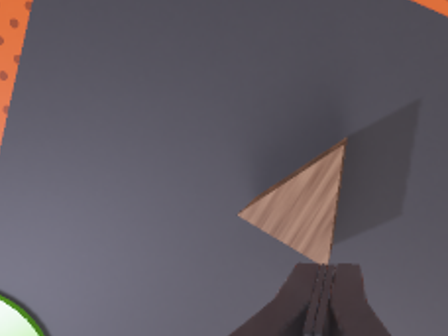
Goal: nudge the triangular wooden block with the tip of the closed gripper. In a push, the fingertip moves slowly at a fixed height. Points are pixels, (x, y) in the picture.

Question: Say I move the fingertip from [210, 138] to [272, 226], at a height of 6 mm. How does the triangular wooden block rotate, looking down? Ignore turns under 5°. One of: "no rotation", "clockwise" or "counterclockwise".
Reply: counterclockwise
